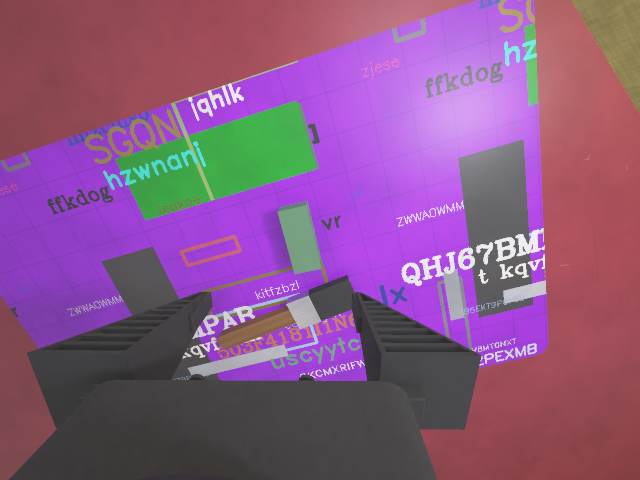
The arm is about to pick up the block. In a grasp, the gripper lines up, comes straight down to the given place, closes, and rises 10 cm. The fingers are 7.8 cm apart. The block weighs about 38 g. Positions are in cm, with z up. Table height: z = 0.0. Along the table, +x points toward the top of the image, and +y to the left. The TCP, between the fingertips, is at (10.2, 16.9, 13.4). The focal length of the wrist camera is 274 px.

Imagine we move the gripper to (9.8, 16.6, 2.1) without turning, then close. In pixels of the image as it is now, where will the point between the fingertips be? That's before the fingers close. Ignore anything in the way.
(300, 242)

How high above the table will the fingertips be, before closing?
2.1 cm

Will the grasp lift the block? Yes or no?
Yes
